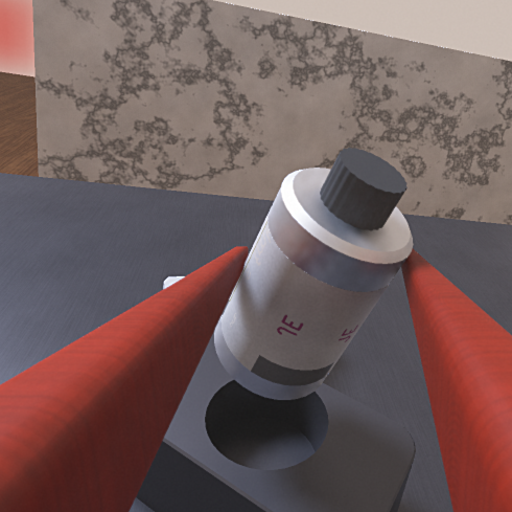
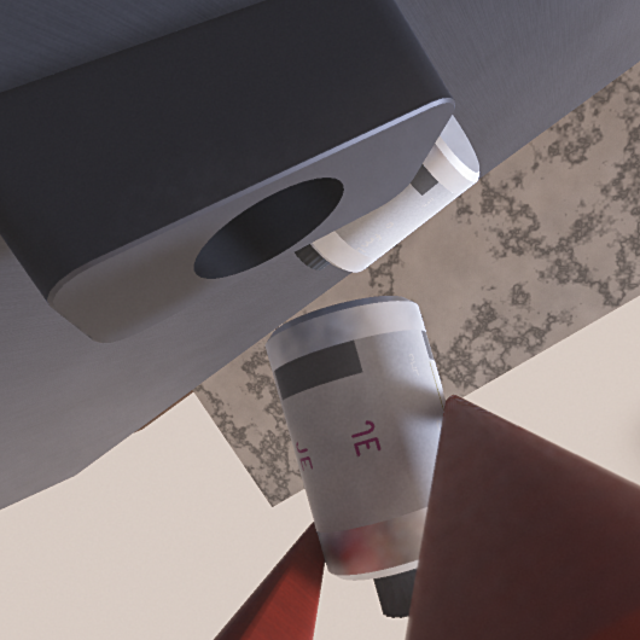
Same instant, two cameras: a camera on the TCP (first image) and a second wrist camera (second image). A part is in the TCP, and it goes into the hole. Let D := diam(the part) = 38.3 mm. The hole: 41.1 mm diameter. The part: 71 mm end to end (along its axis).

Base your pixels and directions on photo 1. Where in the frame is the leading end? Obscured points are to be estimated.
(272, 348)

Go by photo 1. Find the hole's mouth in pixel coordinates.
(268, 415)

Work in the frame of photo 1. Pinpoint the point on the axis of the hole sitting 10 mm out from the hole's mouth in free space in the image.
(272, 392)

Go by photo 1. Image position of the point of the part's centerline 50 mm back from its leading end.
(338, 230)

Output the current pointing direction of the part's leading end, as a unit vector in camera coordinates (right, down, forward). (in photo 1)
[-0.44, 0.78, 0.45]

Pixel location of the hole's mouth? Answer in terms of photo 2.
(271, 231)

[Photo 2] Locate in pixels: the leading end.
(341, 320)

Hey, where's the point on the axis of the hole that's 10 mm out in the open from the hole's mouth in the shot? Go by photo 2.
(294, 267)

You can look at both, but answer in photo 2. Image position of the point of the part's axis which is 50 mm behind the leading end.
(397, 517)

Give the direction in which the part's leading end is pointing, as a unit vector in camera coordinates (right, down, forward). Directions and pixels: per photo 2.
[-0.28, -0.96, 0.03]

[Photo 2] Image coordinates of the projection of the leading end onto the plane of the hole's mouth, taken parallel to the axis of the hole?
(280, 225)

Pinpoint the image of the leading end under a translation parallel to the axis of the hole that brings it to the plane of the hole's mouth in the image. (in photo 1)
(261, 413)

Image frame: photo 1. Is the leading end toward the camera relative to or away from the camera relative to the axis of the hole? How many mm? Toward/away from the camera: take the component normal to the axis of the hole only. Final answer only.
away, 0.5 mm

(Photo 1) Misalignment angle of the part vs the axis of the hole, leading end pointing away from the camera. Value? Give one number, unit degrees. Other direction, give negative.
10

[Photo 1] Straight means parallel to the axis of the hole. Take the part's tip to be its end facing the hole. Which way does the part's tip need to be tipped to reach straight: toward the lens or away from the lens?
Toward the lens, by 10°.

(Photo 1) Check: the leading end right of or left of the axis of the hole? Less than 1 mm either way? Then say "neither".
left

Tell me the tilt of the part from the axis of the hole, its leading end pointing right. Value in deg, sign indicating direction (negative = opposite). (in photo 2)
17

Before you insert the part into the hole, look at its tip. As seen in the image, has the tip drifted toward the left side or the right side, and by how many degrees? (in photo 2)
The right side, 17 degrees

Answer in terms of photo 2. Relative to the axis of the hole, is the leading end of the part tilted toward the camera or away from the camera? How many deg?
away, 6°

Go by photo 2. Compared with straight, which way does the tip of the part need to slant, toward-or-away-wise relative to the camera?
Toward the camera
